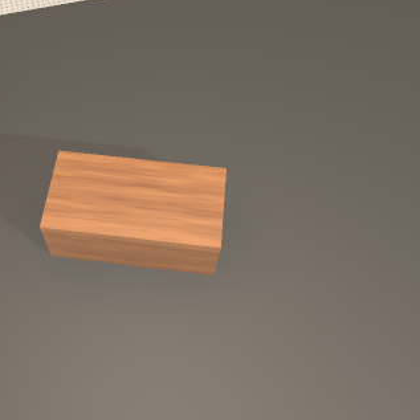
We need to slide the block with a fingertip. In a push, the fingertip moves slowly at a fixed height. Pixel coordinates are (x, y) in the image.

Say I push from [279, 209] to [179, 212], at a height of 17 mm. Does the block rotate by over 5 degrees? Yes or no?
No
